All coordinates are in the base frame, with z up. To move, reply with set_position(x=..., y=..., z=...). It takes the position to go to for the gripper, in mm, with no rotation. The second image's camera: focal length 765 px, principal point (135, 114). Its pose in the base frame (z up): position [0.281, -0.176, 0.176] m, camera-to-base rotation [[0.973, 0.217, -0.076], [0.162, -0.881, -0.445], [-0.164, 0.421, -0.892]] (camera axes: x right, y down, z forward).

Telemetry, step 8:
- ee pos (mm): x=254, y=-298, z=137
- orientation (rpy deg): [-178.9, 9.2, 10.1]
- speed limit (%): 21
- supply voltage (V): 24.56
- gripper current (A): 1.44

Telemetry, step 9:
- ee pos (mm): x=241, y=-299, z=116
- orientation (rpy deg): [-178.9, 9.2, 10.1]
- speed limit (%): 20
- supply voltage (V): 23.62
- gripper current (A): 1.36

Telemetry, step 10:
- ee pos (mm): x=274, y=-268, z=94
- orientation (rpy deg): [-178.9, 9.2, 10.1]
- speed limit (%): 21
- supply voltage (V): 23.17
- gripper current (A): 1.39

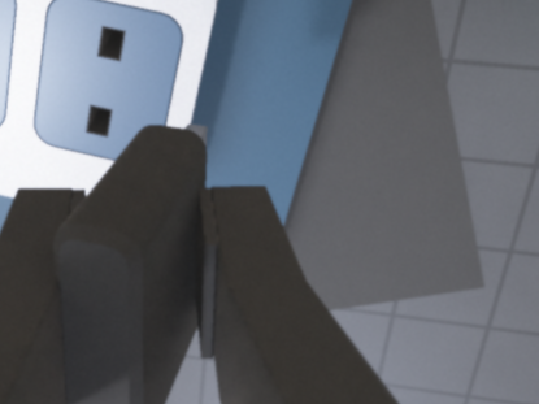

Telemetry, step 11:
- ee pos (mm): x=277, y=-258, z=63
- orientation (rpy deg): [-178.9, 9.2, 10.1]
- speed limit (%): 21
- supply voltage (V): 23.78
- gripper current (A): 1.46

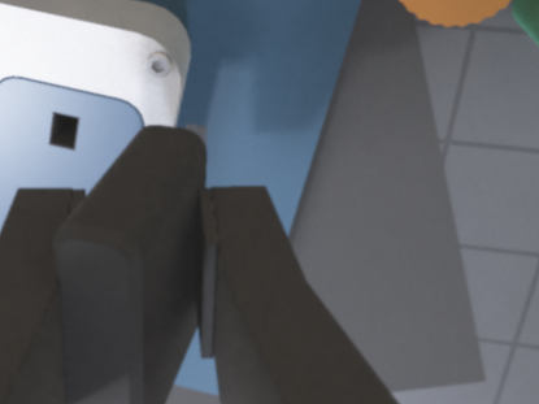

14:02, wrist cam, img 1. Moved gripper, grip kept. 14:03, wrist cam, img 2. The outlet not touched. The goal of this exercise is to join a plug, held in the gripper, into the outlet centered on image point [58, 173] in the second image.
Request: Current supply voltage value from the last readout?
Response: 23.78 V
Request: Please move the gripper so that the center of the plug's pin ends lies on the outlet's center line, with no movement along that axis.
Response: set_position(x=246, y=-268, z=63)
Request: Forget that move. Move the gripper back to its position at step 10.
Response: set_position(x=274, y=-268, z=94)
